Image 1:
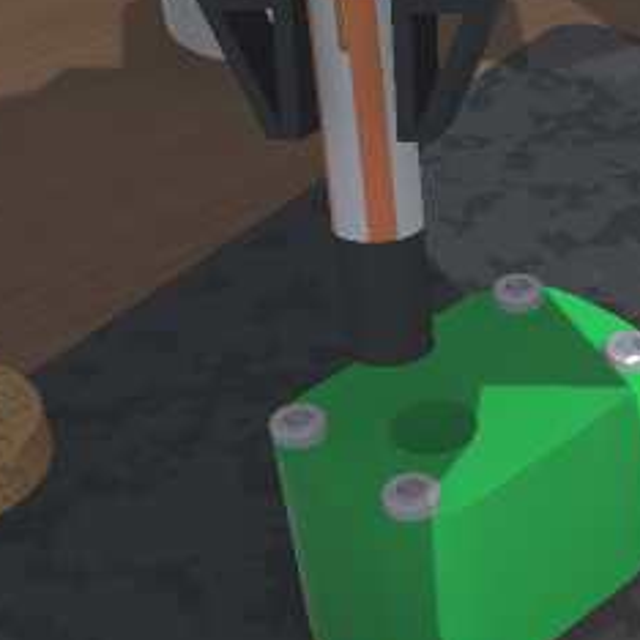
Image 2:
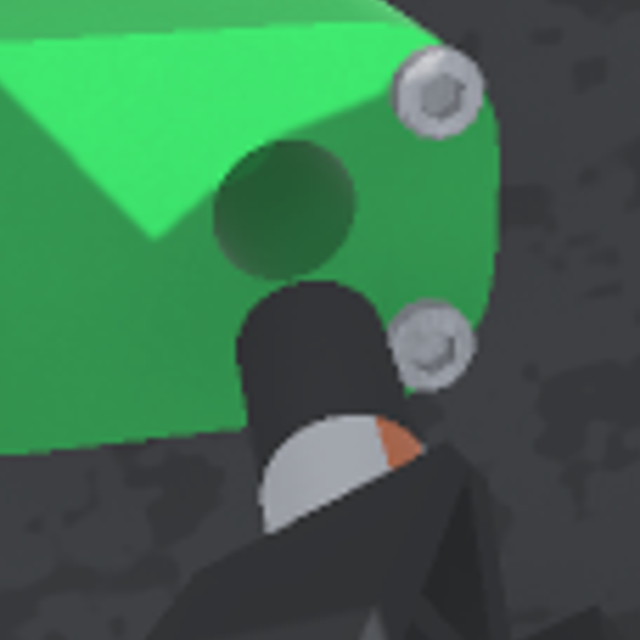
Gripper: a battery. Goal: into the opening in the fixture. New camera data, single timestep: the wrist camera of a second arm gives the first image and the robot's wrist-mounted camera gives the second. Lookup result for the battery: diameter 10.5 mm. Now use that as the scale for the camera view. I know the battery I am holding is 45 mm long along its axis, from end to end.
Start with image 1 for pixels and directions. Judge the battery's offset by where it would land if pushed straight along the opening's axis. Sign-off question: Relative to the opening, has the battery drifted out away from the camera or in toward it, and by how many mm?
Out away from the camera, 5.5 mm
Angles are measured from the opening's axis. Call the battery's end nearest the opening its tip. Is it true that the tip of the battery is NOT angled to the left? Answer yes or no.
no
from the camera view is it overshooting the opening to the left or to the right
to the left
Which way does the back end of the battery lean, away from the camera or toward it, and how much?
Away from the camera, 11 degrees.
